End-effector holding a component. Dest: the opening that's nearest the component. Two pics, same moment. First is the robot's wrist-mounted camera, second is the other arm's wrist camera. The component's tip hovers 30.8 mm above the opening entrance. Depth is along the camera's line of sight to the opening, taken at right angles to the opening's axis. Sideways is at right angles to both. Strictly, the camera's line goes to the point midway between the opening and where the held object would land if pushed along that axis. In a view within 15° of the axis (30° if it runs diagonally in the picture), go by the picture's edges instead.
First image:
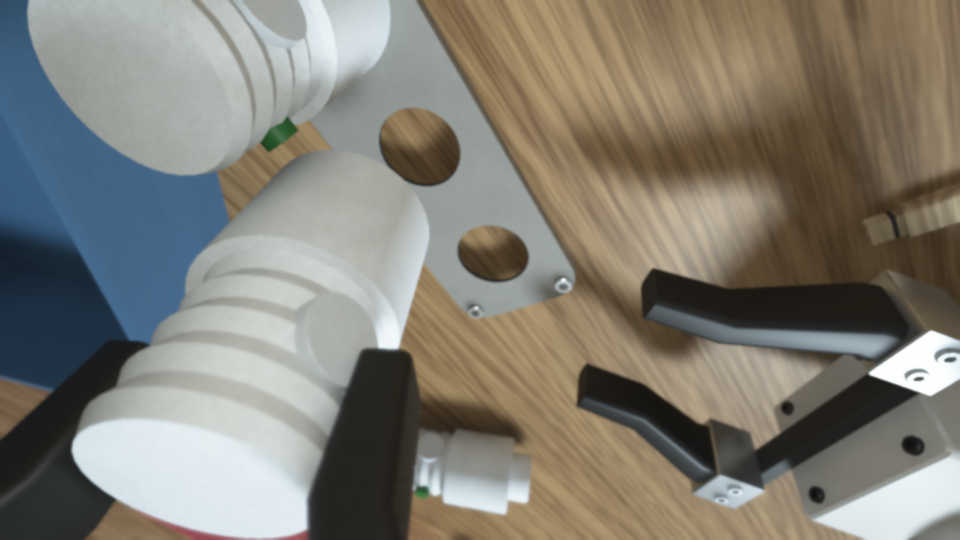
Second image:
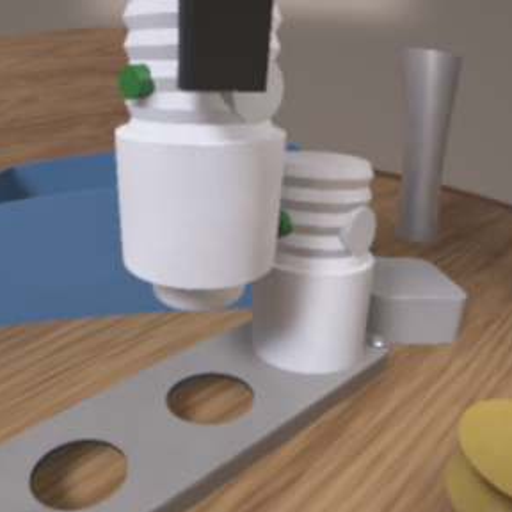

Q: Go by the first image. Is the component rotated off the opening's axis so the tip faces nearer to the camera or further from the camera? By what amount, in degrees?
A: Further, 5 deg
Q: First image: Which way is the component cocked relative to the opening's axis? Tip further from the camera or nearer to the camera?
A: Further
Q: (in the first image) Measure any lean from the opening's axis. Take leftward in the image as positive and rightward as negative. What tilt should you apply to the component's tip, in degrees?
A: -3°
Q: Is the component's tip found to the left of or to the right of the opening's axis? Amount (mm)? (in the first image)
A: Left, 4.8 mm
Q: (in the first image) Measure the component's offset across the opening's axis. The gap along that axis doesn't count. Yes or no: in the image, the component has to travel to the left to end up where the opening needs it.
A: No
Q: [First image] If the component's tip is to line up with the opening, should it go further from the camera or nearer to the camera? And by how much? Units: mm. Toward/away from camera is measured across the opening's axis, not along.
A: Nearer, 4.3 mm
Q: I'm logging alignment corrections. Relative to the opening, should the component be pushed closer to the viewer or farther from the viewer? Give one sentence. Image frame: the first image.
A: It should be pushed closer to the viewer.
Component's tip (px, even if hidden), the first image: (362, 203)
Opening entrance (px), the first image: (419, 149)
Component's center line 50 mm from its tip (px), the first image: (278, 352)
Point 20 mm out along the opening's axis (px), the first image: (398, 182)
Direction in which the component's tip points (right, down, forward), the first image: [0.08, -0.62, 0.78]
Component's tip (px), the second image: (198, 289)
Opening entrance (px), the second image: (210, 396)
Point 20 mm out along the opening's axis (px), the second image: (207, 335)
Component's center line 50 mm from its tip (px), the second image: (201, 99)
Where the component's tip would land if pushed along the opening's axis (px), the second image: (203, 385)
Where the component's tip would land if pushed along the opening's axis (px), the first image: (399, 150)
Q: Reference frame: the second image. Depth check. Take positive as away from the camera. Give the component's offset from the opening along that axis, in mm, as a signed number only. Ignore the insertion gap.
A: +6.2
